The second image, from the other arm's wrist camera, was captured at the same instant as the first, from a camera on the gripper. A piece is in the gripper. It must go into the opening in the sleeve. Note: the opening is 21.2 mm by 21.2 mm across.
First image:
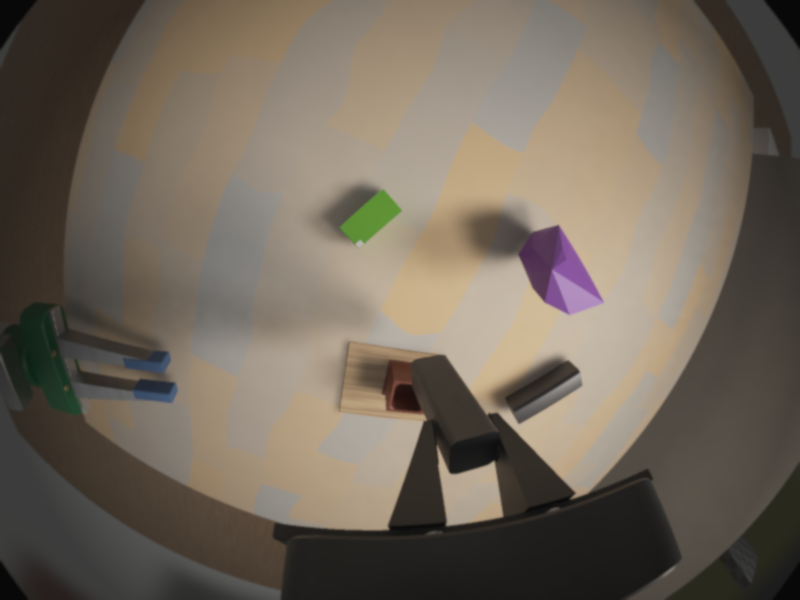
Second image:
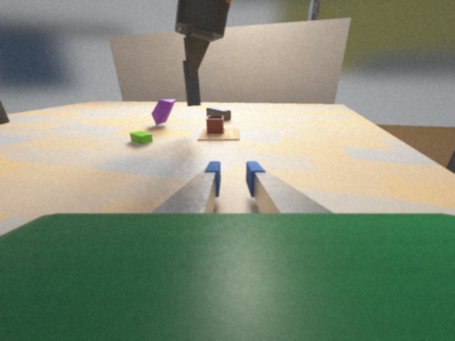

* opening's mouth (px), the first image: [409, 398]
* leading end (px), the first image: [429, 372]
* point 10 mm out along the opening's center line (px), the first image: [411, 408]
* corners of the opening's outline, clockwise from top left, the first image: [396, 383], [429, 386], [421, 412], [389, 409]
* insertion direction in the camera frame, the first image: [-0.09, -0.33, 0.94]
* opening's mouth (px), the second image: [215, 117]
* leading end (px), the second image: [194, 106]
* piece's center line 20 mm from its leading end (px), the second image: [192, 92]
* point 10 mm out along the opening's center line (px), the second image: [214, 110]
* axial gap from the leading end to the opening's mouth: 17 mm
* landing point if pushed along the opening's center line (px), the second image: [195, 117]
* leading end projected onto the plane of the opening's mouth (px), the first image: [424, 356]
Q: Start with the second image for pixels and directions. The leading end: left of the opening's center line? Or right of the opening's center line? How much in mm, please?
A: 31 mm left
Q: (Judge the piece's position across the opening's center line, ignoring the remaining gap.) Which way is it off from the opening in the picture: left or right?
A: Left
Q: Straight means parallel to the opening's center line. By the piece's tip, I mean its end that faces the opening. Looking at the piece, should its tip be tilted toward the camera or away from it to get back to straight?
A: away
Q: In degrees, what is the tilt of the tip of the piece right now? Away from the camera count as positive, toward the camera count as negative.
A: -6°
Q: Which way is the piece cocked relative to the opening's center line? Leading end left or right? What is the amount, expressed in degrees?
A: 1 degree right
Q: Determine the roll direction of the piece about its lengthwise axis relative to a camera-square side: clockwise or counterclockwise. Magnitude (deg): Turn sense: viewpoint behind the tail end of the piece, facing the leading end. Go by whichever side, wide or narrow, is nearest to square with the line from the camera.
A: Hard to tell from this view: probably between 19 degrees clockwise and 16 degrees counterclockwise. I'd look again from closer, or from another side.
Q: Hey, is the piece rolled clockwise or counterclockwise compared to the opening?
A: counterclockwise
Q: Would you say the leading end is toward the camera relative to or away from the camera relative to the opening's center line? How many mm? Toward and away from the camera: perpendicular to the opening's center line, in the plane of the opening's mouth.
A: 7 mm away
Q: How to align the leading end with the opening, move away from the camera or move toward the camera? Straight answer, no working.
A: toward
